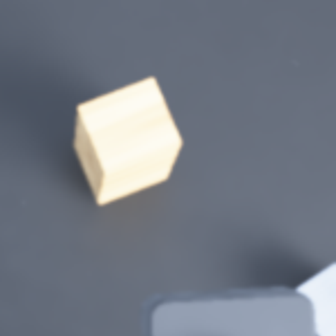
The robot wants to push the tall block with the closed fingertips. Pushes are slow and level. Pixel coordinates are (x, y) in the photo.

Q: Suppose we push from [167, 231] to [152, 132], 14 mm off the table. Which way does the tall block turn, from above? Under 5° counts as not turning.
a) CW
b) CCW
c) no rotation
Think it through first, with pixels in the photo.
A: In the photo, it goes mostly up.
The center of mass is at [124, 144]. Projected to the push's height, it's at [121, 154].
The push's line passes right of the center of mass.
Pushing up, right of the center of mass, turns it counterclockwise.
Answer: b
